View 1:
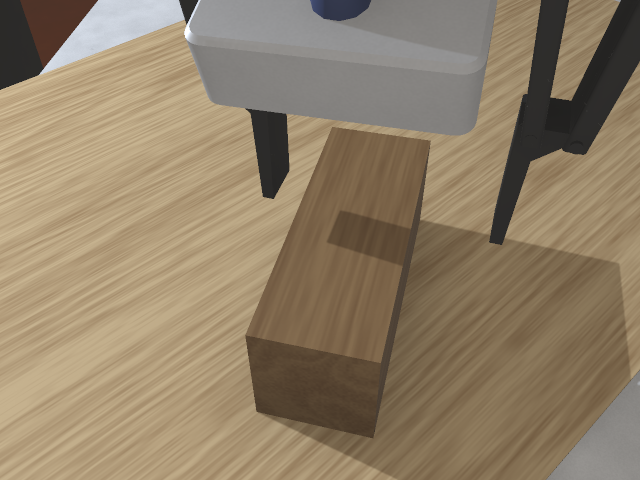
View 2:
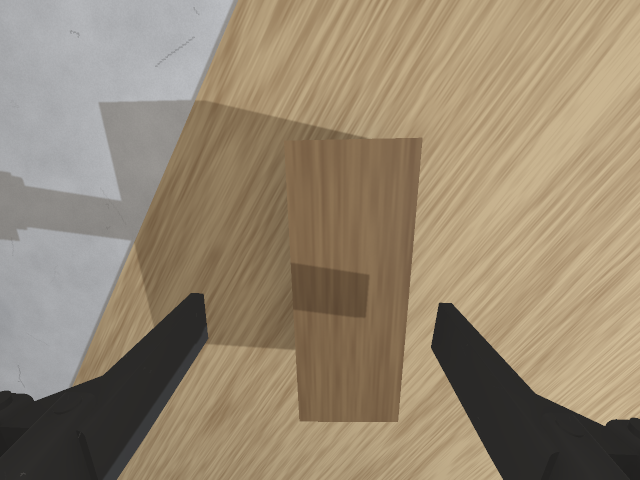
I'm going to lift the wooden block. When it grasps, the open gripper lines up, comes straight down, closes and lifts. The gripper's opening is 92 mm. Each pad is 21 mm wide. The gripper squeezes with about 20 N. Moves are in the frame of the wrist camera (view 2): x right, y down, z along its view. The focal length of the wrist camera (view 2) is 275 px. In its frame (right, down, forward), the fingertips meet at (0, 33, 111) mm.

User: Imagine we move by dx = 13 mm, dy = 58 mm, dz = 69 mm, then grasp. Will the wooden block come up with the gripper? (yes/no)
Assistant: yes

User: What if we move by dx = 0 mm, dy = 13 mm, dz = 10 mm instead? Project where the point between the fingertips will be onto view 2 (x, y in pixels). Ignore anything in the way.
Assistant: (319, 343)

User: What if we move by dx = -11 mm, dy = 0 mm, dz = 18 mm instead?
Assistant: (295, 310)
